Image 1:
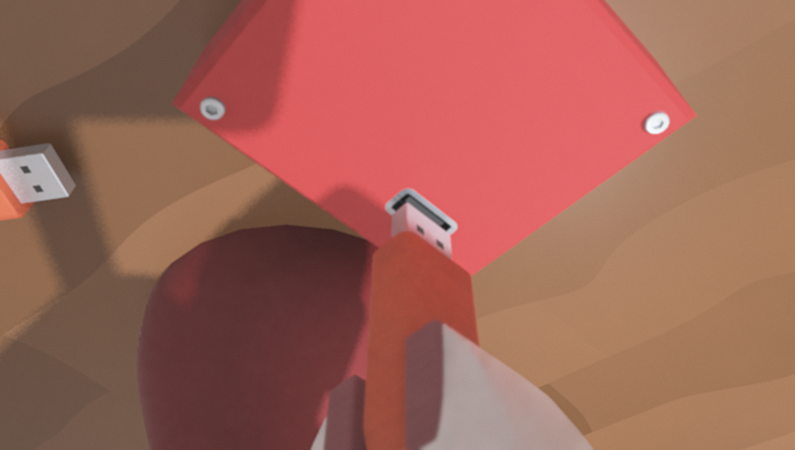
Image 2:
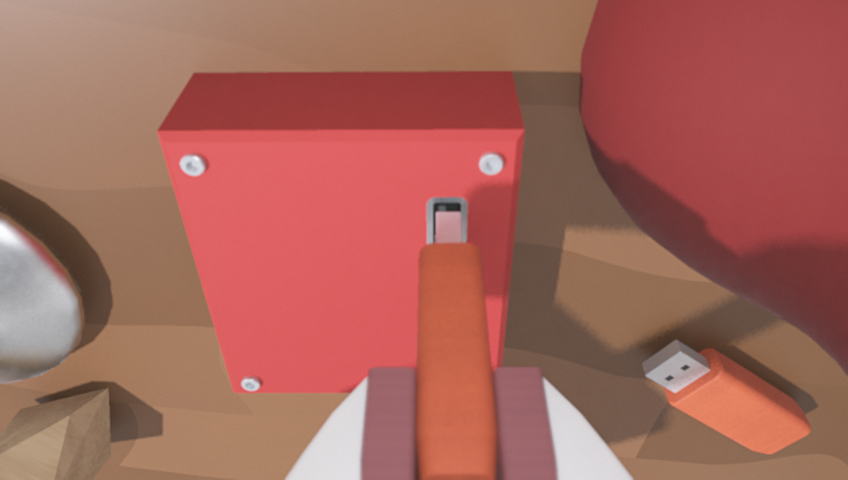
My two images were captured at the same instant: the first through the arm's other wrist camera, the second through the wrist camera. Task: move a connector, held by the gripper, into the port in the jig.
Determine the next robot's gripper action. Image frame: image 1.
It's lined up and straight, so guide it straight in.
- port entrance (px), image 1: (421, 217)
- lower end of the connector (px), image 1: (421, 224)
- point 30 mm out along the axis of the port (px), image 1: (426, 331)
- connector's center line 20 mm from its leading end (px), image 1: (423, 297)
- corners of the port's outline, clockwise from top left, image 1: (390, 207), (407, 192), (452, 226), (434, 240)
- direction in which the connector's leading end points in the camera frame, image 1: [0.01, -0.63, 0.78]
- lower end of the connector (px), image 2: (447, 237)
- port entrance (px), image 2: (446, 229)
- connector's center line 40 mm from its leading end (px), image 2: (453, 419)
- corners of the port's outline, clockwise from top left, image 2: (433, 202), (461, 202), (459, 255), (433, 255)
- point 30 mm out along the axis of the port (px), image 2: (450, 351)
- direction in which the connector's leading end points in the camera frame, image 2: [0.01, -0.63, 0.78]
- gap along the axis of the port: 2.3 mm
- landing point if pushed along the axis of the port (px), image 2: (447, 229)
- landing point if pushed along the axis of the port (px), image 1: (420, 217)
